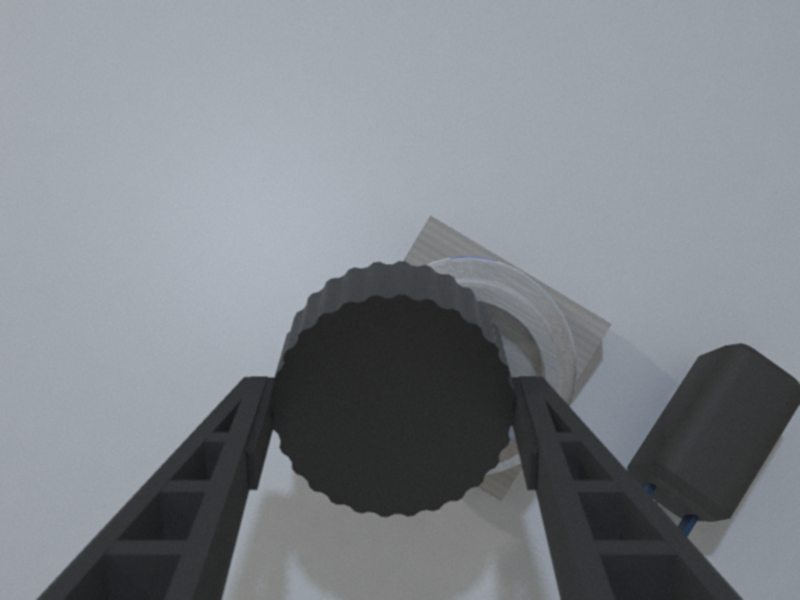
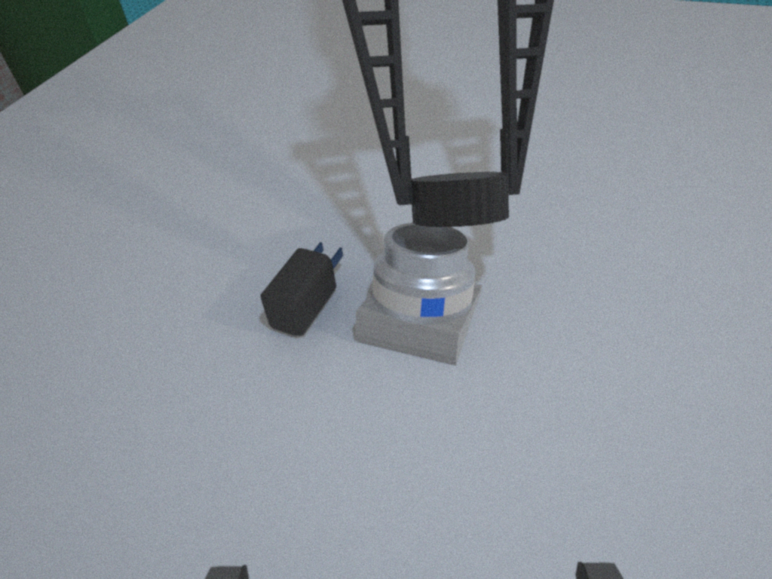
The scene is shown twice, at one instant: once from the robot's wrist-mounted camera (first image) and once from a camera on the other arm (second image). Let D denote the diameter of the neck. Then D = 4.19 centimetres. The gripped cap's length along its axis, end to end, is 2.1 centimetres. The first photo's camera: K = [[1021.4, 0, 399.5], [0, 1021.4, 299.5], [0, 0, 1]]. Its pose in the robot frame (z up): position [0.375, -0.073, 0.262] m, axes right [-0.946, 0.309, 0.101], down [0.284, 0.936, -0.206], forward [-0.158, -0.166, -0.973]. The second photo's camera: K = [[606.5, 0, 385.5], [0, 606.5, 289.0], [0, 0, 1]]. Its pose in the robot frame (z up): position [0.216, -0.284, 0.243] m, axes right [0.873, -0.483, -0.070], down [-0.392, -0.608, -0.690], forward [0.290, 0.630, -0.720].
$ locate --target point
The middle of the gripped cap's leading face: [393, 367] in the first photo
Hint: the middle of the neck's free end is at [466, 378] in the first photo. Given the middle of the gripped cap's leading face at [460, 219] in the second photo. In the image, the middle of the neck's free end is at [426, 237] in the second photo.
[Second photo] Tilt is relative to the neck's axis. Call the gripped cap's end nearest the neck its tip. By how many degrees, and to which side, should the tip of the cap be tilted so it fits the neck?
8° to the left
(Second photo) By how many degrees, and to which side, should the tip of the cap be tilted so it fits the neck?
8° to the left
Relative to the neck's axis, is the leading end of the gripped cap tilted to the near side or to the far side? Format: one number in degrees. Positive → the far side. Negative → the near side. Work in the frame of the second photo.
-14
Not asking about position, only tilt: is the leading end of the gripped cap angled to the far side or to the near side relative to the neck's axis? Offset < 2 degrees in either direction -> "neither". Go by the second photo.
Near side
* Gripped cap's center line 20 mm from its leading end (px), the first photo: [393, 408]
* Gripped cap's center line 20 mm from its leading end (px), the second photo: [458, 177]
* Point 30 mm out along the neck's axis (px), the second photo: [431, 179]
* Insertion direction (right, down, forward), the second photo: [-0.04, 0.87, 0.48]
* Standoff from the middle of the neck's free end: 10.7 mm
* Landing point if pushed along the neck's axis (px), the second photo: [458, 239]
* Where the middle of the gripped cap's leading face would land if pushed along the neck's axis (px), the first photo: [397, 360]
